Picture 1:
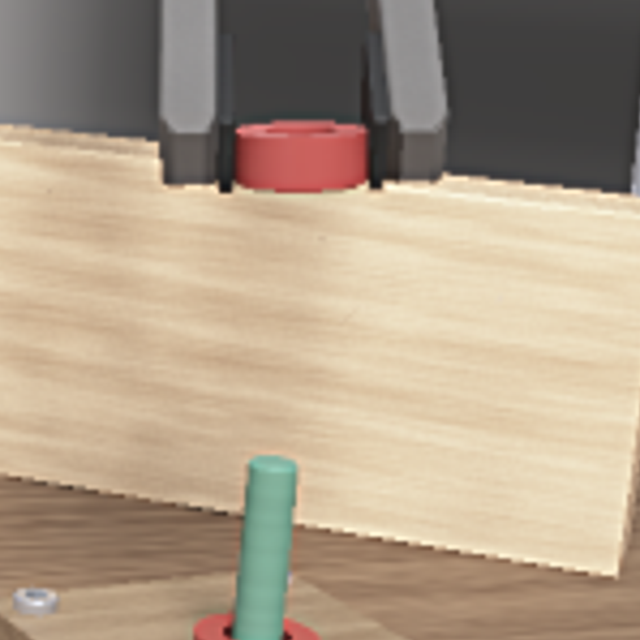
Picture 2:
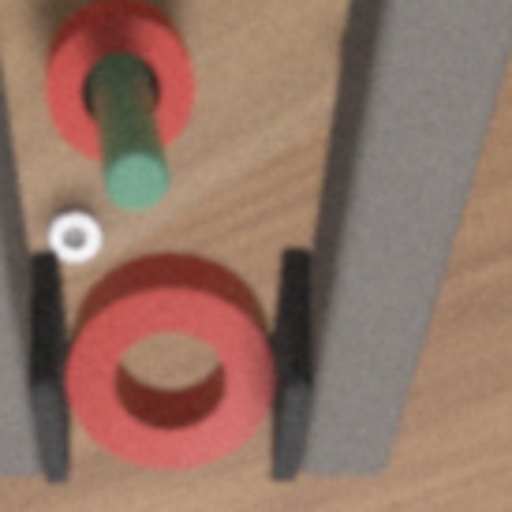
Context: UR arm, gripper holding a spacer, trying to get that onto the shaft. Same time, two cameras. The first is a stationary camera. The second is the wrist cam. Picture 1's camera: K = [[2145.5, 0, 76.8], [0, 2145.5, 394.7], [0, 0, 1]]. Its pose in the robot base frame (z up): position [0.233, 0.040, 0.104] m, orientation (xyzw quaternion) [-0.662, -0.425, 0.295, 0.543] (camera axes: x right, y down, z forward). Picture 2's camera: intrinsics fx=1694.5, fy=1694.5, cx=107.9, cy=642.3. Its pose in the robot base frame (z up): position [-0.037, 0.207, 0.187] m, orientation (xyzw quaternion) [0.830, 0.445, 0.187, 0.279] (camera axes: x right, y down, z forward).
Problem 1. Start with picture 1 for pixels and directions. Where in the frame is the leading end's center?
(300, 183)
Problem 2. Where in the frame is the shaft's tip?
(273, 461)
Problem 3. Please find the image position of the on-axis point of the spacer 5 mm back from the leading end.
(300, 141)
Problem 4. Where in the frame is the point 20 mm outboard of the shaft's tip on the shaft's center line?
(289, 298)
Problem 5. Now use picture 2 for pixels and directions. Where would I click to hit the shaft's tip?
(137, 181)
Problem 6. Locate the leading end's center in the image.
(170, 341)
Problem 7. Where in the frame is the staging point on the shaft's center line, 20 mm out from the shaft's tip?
(155, 280)
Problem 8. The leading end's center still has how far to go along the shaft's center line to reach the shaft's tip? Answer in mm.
33 mm
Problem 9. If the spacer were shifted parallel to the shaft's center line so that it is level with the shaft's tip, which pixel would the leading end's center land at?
(137, 164)
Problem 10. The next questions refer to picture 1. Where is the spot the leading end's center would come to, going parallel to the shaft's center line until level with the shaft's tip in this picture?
(273, 457)
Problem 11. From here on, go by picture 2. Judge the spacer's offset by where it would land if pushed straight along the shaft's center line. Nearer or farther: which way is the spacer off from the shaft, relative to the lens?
Nearer
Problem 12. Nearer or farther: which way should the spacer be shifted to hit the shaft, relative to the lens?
Farther
